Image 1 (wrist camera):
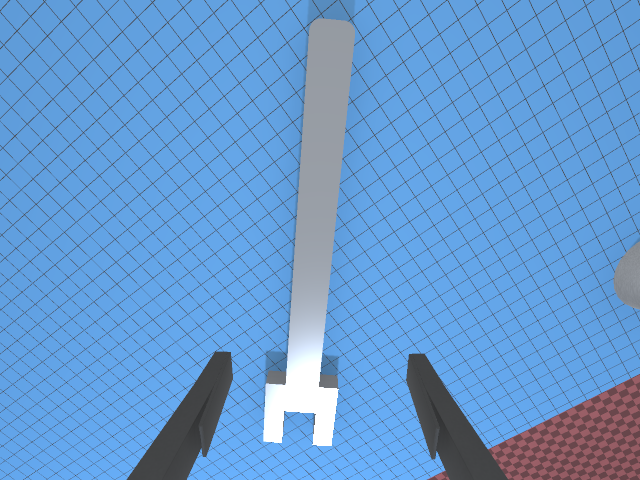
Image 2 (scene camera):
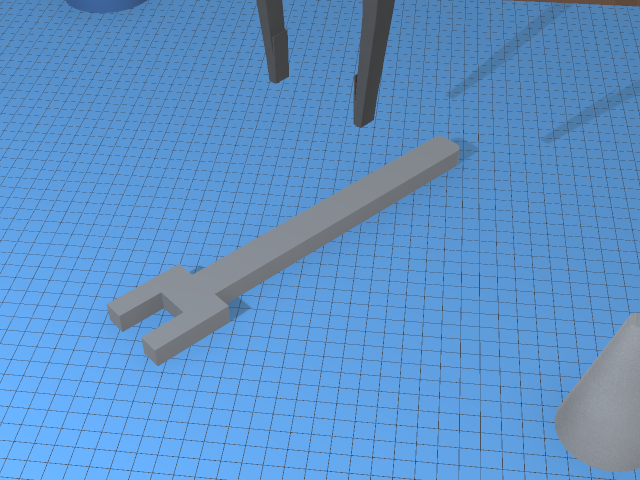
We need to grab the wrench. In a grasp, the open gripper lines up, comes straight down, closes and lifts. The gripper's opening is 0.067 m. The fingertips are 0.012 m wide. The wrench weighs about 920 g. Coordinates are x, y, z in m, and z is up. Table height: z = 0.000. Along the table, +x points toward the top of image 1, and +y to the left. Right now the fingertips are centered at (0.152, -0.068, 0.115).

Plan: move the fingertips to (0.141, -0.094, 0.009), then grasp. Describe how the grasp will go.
A finger hits the wrench on the way in.

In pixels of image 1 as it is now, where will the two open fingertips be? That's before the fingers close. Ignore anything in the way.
(309, 276) and (409, 277)

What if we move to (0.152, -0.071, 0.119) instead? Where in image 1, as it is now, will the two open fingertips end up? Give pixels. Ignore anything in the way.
(240, 372) and (420, 374)

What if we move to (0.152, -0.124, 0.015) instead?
(355, 264) and (458, 265)

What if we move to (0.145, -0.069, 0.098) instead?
(246, 353) and (400, 354)

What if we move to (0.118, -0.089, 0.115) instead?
(290, 434) and (452, 436)

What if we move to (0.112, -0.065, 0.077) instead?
(250, 381) and (379, 382)

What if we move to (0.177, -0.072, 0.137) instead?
(222, 344) and (444, 346)

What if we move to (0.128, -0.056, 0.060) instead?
(237, 336) and (359, 337)

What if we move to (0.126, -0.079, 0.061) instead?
(279, 340) and (401, 341)
